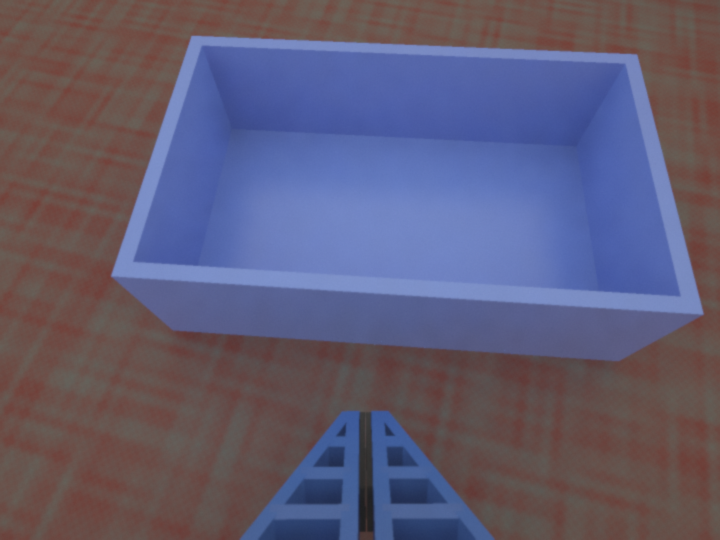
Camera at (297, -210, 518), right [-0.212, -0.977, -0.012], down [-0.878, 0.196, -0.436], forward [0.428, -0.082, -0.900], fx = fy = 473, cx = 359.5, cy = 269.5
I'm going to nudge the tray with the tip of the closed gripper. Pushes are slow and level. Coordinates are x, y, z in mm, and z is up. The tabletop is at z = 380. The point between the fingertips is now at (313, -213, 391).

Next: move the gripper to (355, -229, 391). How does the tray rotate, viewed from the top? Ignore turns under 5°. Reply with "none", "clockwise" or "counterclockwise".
none
